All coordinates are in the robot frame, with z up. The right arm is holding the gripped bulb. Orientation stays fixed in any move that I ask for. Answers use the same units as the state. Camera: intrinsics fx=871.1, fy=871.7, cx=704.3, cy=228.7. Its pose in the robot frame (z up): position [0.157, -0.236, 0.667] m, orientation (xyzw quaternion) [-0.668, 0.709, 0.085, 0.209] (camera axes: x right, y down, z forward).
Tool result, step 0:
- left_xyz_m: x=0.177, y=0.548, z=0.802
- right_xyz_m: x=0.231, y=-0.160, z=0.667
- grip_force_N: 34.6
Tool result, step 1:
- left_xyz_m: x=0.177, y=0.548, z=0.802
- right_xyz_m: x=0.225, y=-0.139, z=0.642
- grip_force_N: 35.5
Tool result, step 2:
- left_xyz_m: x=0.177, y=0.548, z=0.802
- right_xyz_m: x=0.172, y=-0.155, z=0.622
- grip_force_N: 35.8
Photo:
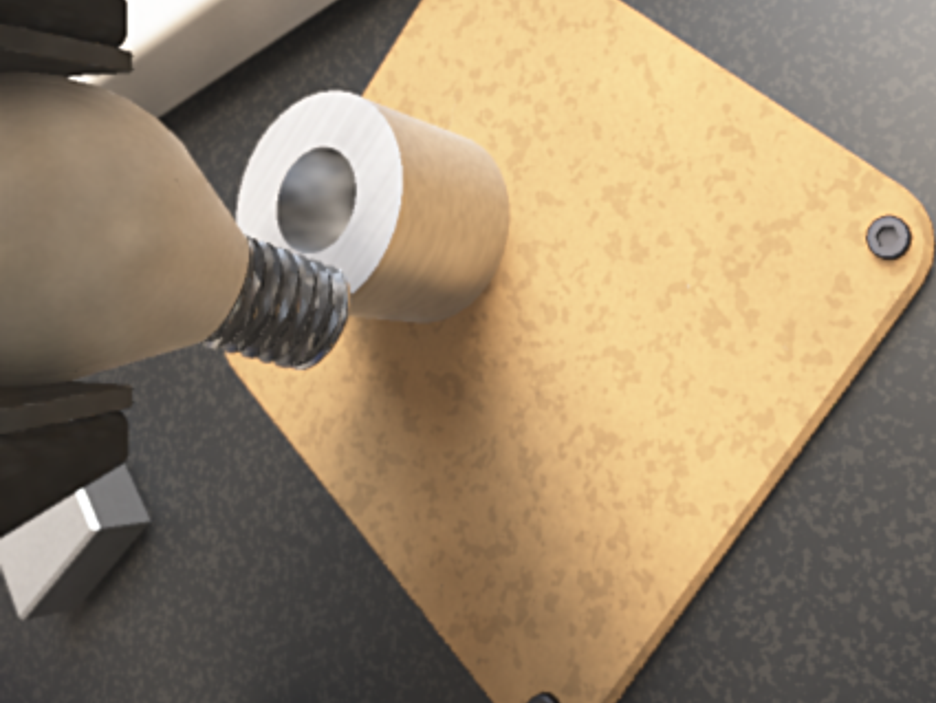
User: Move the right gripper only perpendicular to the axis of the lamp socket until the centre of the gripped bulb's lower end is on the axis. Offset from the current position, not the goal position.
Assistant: x=0.015, y=0.007, z=0.000

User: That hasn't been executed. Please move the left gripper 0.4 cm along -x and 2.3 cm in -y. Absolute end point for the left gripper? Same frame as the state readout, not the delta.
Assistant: x=0.173, y=0.525, z=0.802

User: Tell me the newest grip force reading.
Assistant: 35.8 N
